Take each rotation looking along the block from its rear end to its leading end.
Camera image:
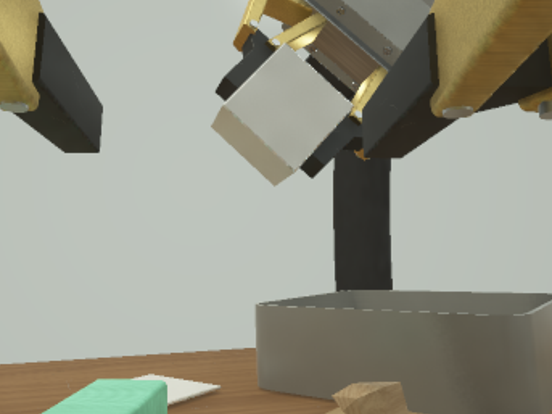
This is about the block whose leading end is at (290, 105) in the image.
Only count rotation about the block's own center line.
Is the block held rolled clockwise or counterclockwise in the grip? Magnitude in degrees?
0 degrees
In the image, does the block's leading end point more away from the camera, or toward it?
toward
